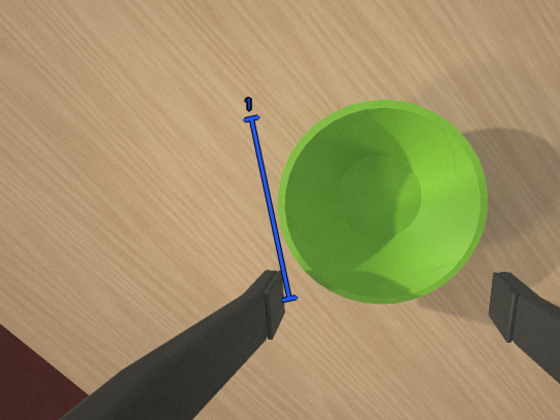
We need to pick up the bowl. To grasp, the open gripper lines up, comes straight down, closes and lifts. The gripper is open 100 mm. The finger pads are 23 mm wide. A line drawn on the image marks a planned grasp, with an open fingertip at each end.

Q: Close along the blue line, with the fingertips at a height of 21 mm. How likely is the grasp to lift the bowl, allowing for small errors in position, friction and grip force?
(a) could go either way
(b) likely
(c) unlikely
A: c
